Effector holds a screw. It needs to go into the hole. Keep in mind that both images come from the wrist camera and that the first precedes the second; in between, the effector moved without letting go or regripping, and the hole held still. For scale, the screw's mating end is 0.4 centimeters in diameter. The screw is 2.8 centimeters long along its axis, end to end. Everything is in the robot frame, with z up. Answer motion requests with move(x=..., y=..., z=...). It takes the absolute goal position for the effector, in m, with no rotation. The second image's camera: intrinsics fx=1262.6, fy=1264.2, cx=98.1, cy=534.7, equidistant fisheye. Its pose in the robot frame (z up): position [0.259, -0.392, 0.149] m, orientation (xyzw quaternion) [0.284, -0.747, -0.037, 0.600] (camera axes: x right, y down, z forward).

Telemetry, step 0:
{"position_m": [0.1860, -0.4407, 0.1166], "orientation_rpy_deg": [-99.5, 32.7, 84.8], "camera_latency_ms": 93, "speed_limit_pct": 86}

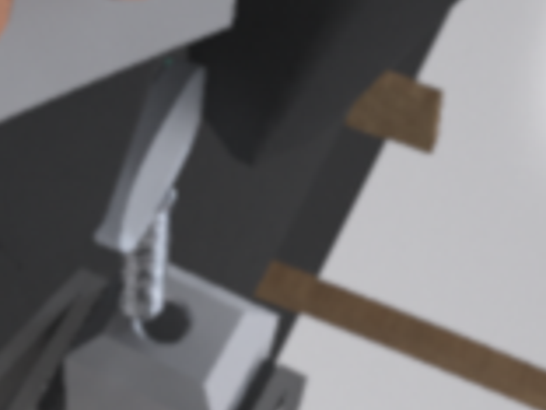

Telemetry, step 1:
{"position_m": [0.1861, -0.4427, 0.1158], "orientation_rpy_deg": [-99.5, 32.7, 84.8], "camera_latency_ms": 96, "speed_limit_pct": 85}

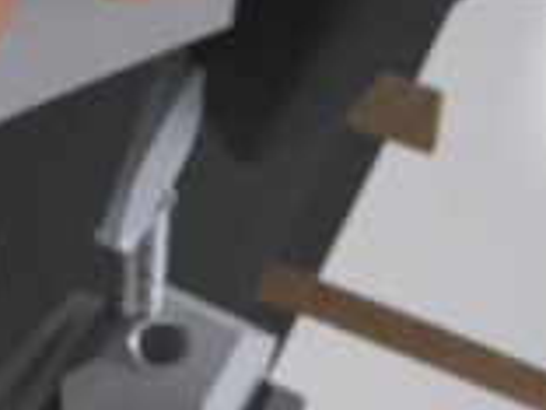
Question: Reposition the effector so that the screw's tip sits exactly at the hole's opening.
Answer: move(x=0.1852, y=-0.4403, z=0.1190)
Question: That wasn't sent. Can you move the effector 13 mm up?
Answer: move(x=0.1861, y=-0.4427, z=0.1288)
